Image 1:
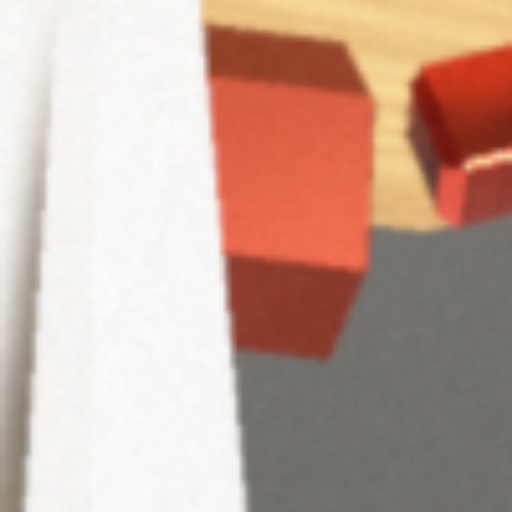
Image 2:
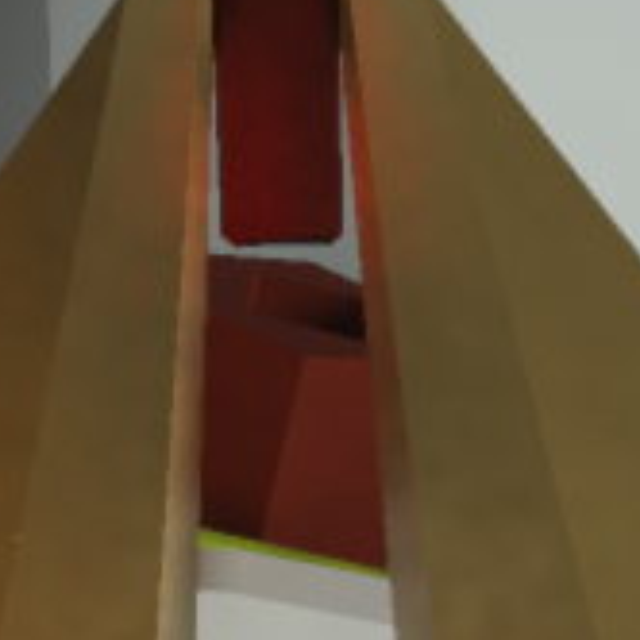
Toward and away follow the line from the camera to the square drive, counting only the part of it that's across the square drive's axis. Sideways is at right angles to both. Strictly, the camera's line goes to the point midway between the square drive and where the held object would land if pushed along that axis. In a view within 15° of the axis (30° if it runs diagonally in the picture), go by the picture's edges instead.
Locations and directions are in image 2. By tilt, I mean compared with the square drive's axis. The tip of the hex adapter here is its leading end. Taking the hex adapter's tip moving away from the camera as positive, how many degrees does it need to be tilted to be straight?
-13°

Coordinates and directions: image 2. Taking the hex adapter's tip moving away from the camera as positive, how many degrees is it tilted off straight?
13°

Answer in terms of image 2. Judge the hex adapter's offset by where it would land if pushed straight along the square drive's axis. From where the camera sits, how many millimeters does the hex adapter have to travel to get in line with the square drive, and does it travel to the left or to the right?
1.9 mm, to the left

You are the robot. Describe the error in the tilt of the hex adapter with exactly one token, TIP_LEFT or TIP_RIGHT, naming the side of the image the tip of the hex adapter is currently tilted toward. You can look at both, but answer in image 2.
TIP_RIGHT

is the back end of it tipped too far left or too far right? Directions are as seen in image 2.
left

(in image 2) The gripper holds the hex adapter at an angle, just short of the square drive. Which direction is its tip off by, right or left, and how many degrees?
Right, 15 degrees
